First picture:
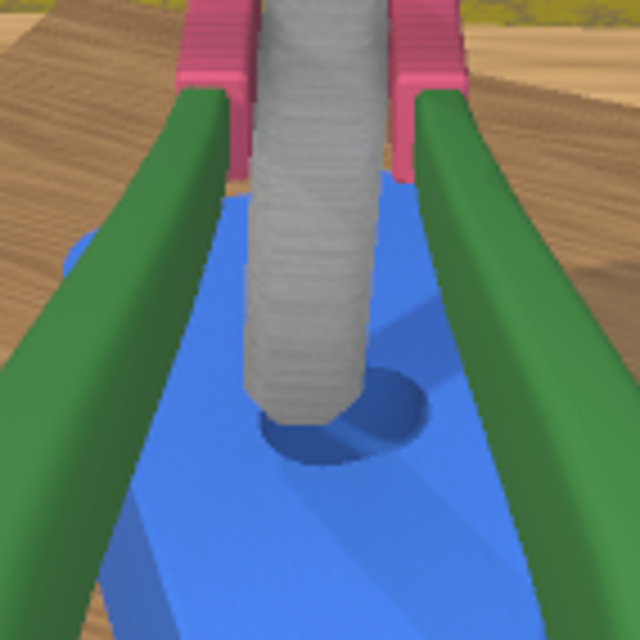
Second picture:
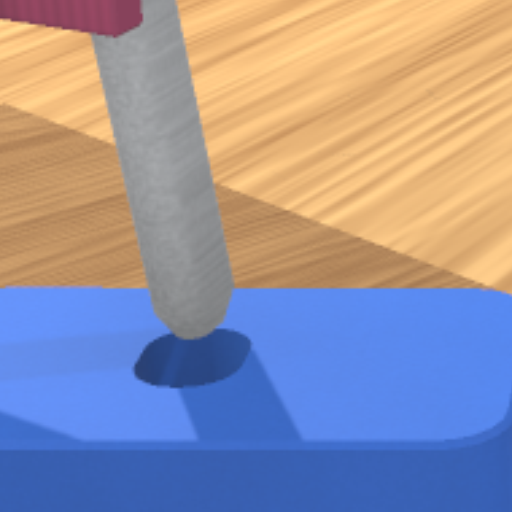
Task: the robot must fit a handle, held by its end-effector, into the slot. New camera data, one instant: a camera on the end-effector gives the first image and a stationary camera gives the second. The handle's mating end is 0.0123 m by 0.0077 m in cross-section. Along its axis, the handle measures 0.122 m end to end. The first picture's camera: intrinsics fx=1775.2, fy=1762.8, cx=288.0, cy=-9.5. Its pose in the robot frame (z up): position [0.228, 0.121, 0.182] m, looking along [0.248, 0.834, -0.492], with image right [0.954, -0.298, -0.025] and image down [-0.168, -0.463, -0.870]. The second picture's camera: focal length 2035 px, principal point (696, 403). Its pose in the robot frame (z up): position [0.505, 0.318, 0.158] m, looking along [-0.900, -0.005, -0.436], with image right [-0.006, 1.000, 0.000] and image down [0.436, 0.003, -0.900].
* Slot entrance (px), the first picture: (344, 414)
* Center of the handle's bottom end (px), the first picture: (300, 408)
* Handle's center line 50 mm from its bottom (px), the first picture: (326, 9)
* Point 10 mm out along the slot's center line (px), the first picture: (343, 341)
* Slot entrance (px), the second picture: (193, 356)
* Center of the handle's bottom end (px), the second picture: (200, 326)
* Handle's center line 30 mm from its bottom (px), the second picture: (152, 104)
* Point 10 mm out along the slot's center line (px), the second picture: (184, 283)
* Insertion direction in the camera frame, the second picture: [0.00, 0.90, 0.44]
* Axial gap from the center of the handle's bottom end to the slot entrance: 2.1 mm
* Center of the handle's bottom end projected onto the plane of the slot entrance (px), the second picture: (202, 341)
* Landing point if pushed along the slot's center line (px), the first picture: (301, 424)
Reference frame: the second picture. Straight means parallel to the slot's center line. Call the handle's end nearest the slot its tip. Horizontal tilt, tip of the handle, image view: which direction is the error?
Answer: Right
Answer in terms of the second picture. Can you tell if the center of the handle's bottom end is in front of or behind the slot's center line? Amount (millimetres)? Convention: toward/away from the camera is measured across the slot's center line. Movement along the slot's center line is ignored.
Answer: Behind, 4.6 mm
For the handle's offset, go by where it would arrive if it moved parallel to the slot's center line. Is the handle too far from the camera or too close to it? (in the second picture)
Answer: Too far from the camera, by 4.6 mm.
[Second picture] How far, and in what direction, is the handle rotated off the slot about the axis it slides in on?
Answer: 18.9 degrees clockwise
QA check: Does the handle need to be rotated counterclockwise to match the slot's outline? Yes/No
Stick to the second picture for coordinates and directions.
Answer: Yes
